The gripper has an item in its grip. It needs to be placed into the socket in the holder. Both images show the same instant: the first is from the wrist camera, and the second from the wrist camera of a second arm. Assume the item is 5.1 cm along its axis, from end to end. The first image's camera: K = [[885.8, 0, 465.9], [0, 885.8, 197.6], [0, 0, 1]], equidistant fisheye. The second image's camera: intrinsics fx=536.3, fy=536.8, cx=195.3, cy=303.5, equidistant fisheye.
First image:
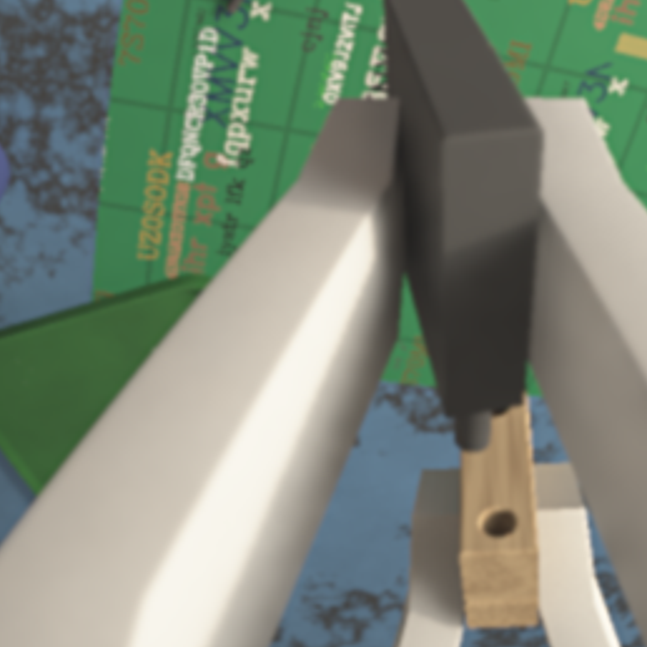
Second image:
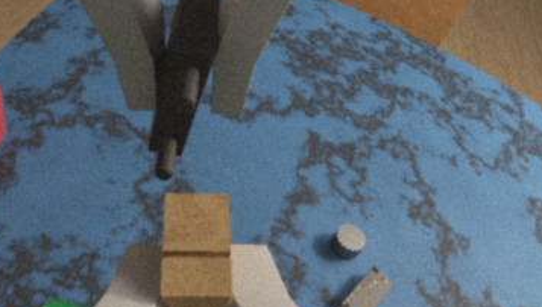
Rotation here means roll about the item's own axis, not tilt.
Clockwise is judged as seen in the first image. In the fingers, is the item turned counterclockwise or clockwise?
Counterclockwise

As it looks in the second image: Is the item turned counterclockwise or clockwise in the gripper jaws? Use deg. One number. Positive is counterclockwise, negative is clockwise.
-13
